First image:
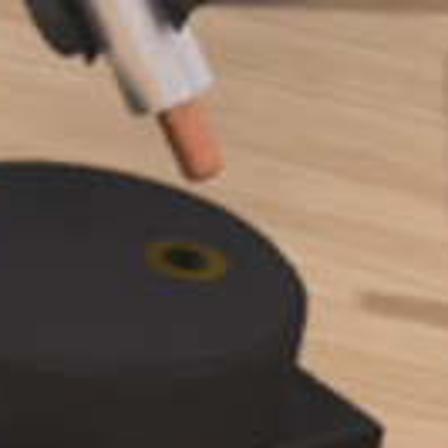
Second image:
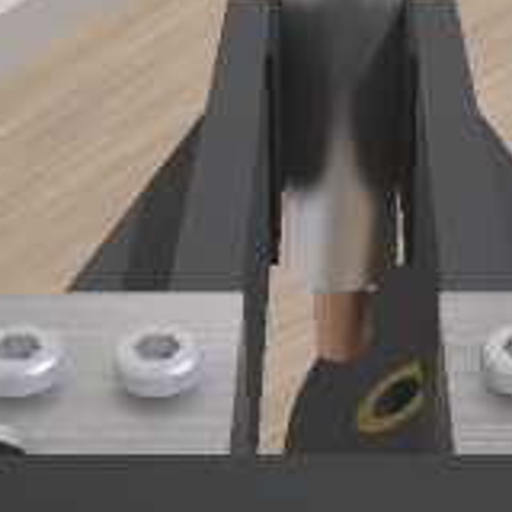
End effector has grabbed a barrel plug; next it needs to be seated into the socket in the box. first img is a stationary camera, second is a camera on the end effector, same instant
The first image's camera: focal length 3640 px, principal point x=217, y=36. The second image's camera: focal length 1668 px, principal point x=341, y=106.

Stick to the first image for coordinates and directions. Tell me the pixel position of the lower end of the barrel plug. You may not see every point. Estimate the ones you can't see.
x=206, y=175
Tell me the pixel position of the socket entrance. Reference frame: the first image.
x=186, y=259
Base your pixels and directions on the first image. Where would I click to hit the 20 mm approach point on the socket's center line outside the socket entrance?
x=214, y=114
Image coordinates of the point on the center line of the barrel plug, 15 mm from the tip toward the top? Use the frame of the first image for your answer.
x=157, y=66
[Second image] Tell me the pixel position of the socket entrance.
x=396, y=397
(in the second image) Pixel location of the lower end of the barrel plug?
x=341, y=352
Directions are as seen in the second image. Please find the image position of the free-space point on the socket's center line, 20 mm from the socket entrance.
x=287, y=258
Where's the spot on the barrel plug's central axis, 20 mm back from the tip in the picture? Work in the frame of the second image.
x=341, y=180
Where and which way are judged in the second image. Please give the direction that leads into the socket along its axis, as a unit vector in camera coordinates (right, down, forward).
[0.56, 0.77, 0.31]
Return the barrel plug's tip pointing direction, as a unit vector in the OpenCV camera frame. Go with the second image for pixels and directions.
[0.00, 0.89, 0.45]
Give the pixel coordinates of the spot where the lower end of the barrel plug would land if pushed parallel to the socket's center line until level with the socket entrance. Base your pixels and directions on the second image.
x=395, y=420
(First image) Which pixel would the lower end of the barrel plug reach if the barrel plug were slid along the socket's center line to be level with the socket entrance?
x=192, y=246
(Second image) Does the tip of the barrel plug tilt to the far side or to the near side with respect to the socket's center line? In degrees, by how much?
17 deg to the far side
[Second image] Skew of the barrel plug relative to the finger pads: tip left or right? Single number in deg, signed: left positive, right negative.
0
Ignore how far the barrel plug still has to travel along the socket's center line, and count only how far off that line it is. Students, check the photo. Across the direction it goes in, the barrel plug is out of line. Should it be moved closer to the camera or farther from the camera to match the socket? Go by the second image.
Farther
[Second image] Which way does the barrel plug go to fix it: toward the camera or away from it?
Away from the camera, 3.9 mm.
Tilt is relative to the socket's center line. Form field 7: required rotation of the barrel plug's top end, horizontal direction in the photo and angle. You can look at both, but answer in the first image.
Right, 34°
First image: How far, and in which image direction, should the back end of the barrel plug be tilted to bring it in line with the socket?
34° to the right
